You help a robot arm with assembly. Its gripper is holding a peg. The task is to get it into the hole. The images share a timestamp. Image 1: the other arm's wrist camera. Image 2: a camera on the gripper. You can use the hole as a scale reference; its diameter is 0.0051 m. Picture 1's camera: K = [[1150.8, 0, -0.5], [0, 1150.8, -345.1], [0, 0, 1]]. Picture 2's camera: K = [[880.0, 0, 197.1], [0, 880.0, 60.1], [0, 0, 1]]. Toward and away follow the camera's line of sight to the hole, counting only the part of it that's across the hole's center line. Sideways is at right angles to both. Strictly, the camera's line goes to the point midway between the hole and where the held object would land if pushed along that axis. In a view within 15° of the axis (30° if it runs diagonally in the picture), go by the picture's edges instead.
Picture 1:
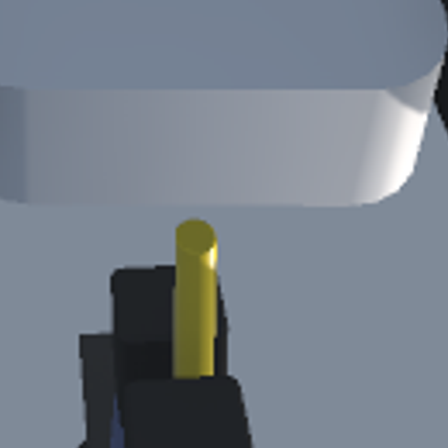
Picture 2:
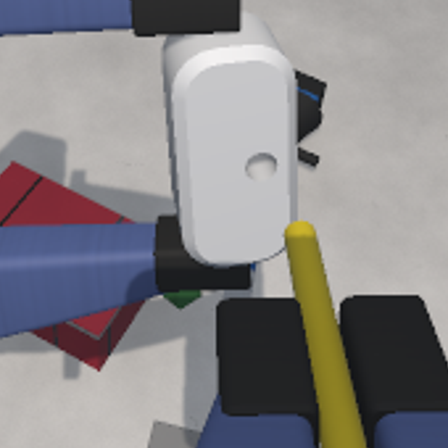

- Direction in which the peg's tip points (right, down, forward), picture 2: [-0.01, -0.37, 0.93]
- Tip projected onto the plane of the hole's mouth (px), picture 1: [214, 82]
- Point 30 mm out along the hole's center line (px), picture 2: [312, 291]
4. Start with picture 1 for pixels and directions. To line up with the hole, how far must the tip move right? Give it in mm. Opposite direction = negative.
-4.1
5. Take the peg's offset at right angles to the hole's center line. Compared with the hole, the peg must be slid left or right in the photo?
Left
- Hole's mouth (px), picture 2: [261, 167]
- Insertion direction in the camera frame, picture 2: [-0.14, -0.40, 0.91]
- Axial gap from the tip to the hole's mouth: 23.7 mm
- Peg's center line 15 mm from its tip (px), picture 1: [194, 334]
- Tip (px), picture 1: [195, 235]
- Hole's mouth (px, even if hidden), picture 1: [167, 82]
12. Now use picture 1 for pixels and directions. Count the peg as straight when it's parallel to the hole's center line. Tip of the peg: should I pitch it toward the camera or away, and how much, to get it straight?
Toward, 7°
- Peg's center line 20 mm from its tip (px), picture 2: [321, 337]
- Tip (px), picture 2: [299, 233]
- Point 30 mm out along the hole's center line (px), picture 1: [151, 270]
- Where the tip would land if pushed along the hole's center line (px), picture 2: [261, 143]
